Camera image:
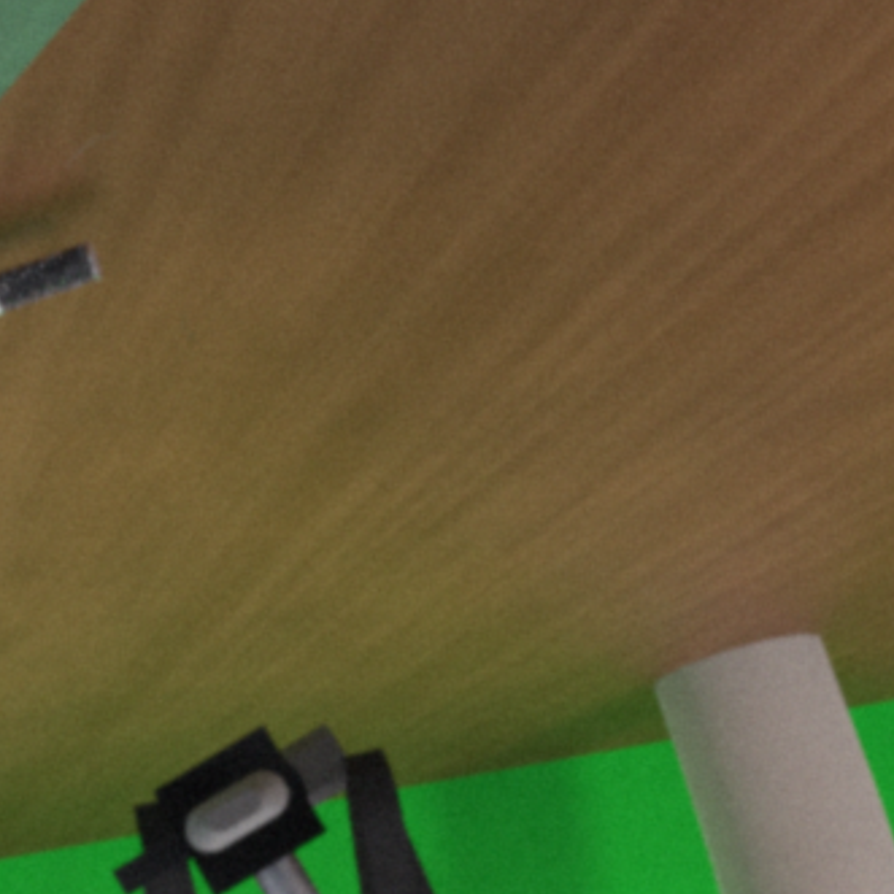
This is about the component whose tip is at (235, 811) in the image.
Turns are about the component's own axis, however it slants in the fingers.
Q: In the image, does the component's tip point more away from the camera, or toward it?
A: Toward
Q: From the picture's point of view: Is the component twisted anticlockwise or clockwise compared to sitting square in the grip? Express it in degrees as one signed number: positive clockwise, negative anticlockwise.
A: -17.5
